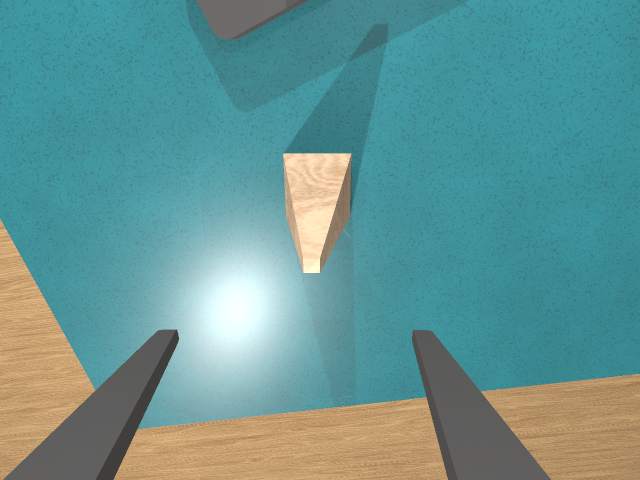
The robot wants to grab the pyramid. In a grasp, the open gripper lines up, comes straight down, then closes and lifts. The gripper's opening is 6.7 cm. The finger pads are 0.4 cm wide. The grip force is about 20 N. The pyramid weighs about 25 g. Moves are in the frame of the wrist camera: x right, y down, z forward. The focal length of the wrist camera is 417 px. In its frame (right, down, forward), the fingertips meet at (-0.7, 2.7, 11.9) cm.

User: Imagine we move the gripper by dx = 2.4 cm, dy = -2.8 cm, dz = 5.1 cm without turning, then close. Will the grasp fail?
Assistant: No
